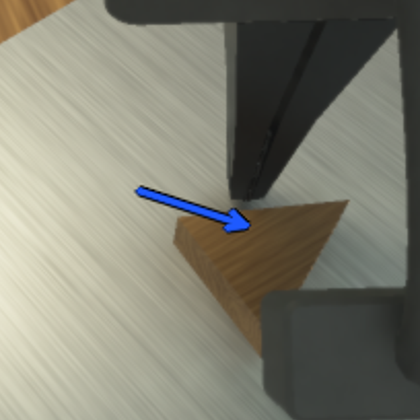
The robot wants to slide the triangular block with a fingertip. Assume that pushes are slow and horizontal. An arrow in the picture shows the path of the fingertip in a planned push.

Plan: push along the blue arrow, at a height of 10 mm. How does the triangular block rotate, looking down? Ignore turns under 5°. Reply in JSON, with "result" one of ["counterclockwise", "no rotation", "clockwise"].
{"result": "no rotation"}
